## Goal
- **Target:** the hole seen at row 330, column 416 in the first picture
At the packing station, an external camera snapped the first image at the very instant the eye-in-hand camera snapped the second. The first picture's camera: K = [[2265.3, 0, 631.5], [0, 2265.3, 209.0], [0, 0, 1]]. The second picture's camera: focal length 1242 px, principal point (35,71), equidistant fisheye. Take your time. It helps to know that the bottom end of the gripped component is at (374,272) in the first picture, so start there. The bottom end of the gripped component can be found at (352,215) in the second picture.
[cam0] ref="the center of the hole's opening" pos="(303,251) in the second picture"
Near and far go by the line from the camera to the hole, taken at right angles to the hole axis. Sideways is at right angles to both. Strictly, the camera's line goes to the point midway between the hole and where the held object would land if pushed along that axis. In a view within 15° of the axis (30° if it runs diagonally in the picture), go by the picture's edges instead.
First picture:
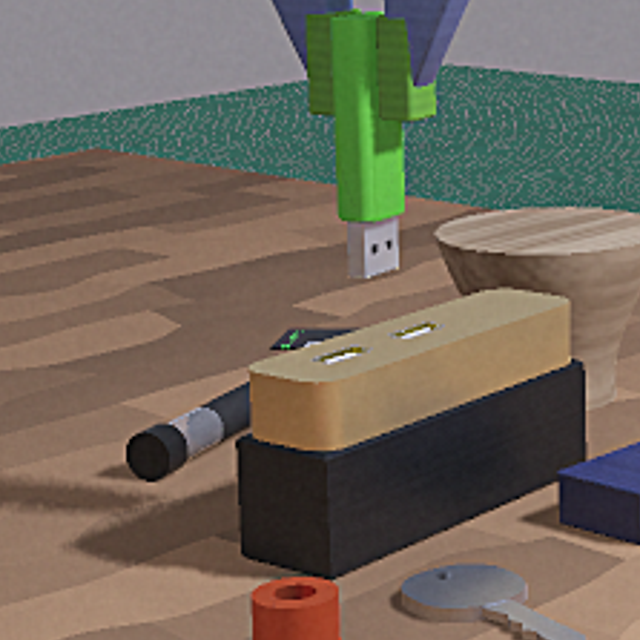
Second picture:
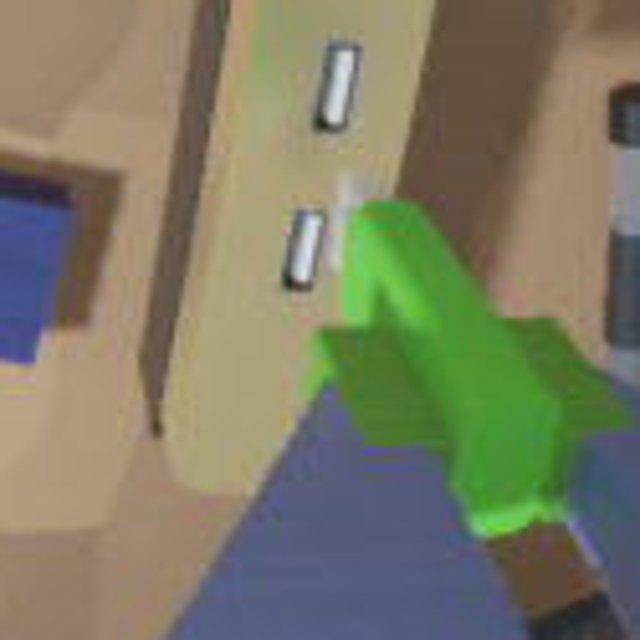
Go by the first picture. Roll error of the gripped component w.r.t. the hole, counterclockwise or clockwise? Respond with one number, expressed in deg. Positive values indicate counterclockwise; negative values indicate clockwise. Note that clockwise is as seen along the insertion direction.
6
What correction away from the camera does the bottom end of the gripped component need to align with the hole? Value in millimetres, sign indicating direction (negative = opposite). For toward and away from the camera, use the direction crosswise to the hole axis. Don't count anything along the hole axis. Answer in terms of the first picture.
9
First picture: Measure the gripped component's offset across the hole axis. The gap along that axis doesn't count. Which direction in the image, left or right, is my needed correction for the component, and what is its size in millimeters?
Right, 8 mm
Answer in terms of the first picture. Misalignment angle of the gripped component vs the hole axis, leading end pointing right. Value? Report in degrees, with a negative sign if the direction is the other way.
0
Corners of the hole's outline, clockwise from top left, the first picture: (389,335), (426,323), (443,326), (406,338)
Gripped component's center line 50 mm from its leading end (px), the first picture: (364,33)
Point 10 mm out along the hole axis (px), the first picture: (415,285)
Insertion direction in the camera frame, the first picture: [0.02, 0.98, 0.20]
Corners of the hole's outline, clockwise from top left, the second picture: (295,208), (329,211), (311,292), (278,289)
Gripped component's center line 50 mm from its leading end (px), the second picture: (488,444)
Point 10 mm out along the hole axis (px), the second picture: (319,284)
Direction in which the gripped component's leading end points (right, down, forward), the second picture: [-0.01, -0.30, 0.95]
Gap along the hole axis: 15 mm
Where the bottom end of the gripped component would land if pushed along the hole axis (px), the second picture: (324,169)
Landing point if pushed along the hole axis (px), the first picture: (376,342)
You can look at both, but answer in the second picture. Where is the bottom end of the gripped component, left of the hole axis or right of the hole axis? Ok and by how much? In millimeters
Right, 8 mm
